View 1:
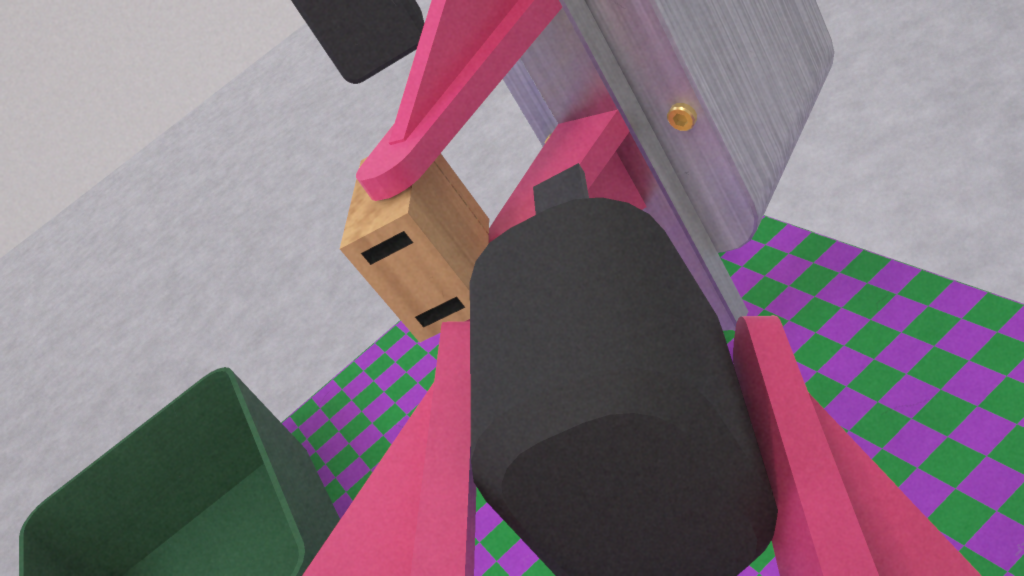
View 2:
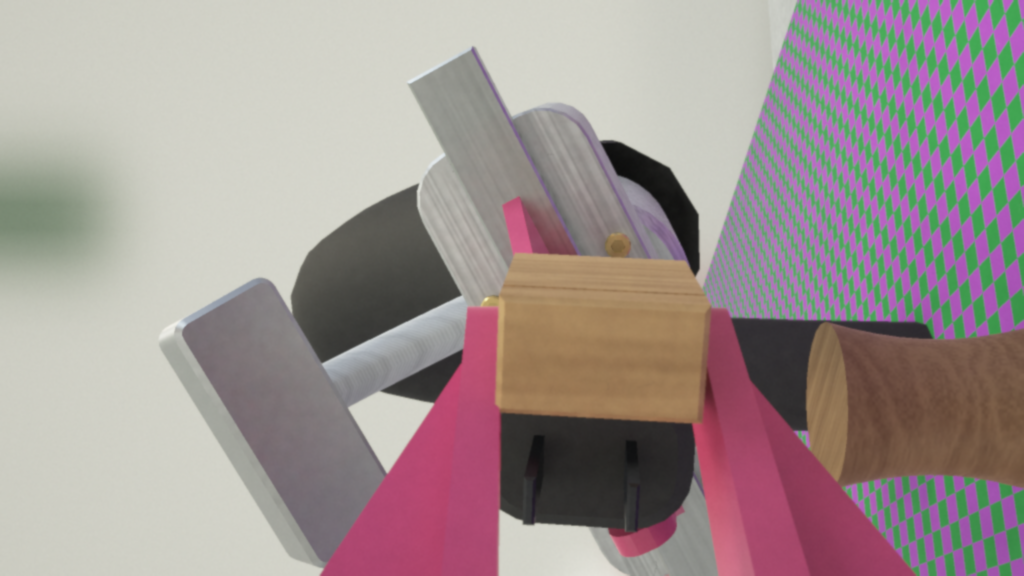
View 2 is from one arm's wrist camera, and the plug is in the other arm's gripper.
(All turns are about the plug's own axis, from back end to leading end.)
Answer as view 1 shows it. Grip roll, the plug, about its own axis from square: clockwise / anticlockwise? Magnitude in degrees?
Anticlockwise, 29.5°

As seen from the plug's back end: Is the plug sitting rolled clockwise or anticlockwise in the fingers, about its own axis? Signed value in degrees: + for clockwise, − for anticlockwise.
-29.5

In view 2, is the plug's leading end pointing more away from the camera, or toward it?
Toward
